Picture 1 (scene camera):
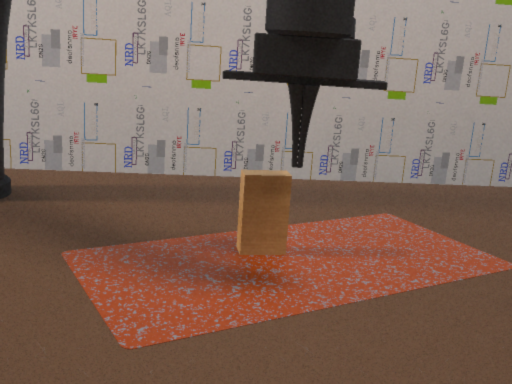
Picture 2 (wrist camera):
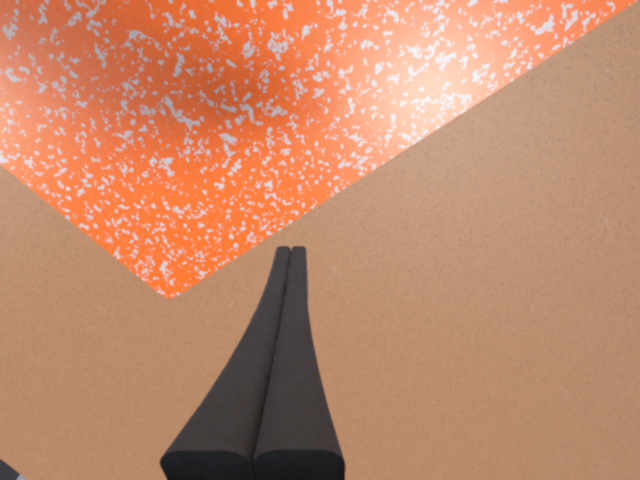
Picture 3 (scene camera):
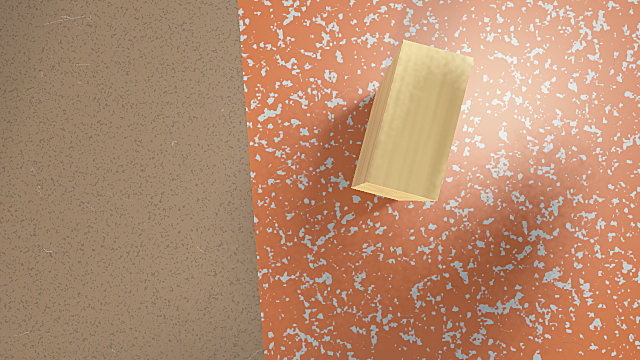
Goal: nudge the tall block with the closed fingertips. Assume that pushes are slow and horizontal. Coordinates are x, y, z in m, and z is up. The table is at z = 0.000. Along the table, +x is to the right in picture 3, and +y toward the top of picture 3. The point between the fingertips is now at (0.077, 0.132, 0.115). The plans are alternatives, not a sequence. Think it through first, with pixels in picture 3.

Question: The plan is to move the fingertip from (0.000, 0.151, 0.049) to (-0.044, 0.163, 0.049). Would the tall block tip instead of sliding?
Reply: Center of mass: (400, 135)
Path: (483, 155) to (369, 125)
The push is 0.049 m up, and the edge of the base is 0.012 m past the center of mass.
Tipping takes table friction over about 0.2, and most tables have more.
Answer: Yes.

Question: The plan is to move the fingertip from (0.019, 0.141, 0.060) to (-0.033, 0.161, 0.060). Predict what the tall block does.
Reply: Center of mass: (400, 135)
Path: (542, 181) to (401, 128)
The push is 0.060 m up, and the edge of the base is 0.012 m past the center of mass.
Tipping takes table friction over about 0.2, and most tables have more.
Answer: It starts to tip over.
